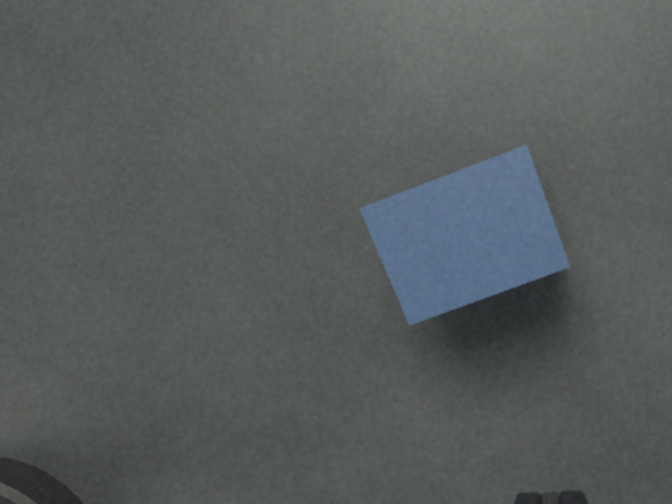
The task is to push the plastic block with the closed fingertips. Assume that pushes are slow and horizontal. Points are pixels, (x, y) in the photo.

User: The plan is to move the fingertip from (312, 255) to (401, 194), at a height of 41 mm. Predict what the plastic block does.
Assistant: It slides, and turns clockwise by about 25° (seen from above).
